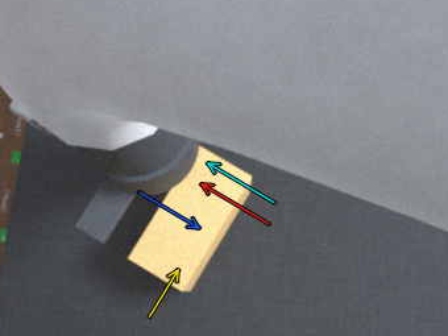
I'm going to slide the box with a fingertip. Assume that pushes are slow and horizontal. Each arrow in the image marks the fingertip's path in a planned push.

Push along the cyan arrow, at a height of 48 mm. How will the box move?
It slides, and turns counterclockwise by about 35° (seen from above).
